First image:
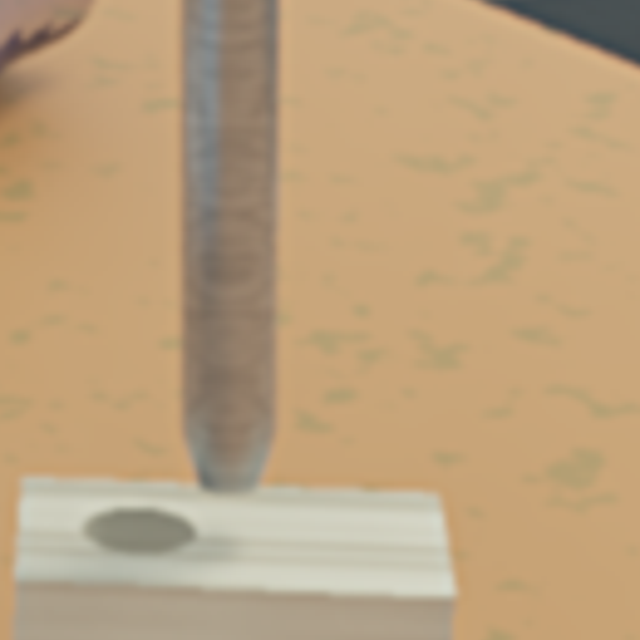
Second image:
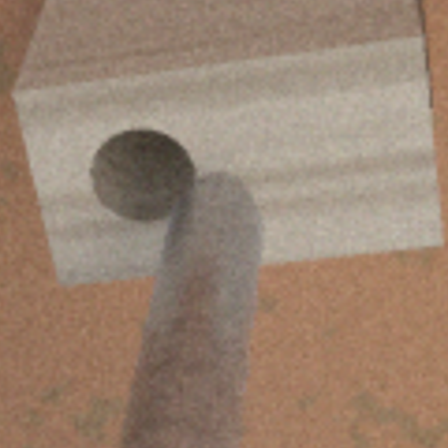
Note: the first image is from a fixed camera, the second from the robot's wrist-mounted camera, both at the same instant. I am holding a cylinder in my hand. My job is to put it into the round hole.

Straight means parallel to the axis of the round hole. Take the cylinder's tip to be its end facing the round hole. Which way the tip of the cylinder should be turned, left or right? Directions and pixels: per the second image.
It should be turned to the left.
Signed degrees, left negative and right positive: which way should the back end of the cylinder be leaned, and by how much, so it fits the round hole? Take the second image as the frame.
+3°
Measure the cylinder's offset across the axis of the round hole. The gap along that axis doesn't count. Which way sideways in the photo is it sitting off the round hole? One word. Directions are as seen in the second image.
right
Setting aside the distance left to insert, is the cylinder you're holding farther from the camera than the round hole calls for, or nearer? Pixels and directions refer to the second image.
Nearer
